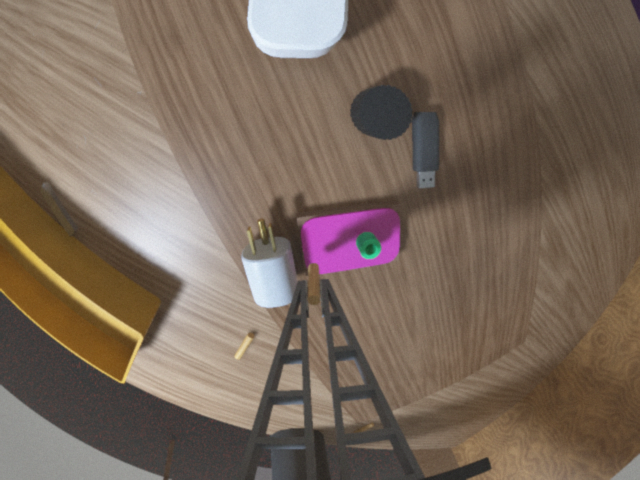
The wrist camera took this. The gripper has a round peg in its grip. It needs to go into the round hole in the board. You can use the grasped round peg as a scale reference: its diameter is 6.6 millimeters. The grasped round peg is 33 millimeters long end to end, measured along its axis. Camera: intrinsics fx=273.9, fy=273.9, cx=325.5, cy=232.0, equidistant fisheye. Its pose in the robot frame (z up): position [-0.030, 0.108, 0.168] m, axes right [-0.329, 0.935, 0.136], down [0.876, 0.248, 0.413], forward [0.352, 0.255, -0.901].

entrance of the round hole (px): (371, 249)
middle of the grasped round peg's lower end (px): (313, 267)
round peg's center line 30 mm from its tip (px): (313, 296)
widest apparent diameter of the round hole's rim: 12 px
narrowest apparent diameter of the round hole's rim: 10 px
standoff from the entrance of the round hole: 0.5 mm
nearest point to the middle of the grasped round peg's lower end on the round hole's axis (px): (371, 250)
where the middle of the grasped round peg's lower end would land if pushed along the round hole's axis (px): (313, 266)
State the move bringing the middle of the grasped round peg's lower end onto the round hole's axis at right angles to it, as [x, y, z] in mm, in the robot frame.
[-20.9, 31.1, 0.0]
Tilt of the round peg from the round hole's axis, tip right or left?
right
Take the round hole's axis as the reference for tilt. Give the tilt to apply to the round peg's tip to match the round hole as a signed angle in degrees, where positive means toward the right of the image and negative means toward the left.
-5.3°
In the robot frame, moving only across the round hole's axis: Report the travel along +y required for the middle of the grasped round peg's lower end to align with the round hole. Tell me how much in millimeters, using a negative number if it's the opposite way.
31.1
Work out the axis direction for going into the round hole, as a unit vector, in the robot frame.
[0.00, 0.00, -1.00]
